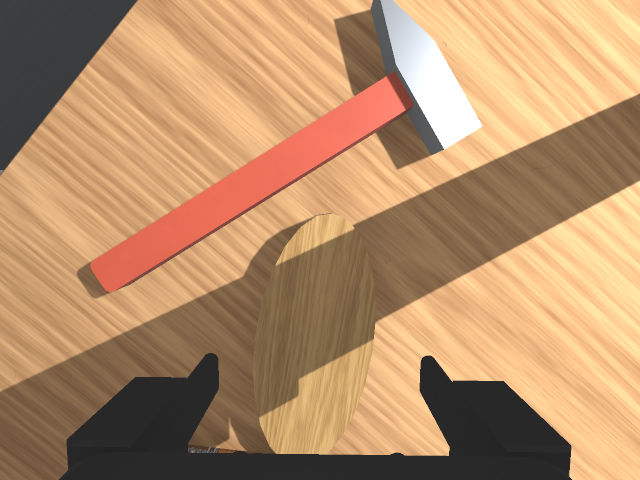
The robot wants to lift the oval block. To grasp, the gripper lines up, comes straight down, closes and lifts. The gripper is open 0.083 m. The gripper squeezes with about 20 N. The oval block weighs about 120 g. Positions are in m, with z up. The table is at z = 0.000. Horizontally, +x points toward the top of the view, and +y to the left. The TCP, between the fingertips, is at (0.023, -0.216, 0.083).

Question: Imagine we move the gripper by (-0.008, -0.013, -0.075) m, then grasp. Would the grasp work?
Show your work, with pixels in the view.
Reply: Open fingertips: (273, 330) and (406, 332)
Their height above the table: 0.008 m
Way in: a finger hits the oval block at (267, 330).
Answer: No.

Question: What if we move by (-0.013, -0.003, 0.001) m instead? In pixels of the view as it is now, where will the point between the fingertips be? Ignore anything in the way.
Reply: (326, 405)

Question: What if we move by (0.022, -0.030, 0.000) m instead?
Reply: (392, 321)

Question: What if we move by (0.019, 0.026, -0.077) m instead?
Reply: (278, 287)

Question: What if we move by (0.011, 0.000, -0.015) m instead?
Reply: (319, 334)

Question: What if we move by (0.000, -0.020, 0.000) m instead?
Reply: (367, 373)

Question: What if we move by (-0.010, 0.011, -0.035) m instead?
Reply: (298, 361)

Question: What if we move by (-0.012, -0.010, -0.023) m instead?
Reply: (339, 375)

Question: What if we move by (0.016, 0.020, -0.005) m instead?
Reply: (273, 331)
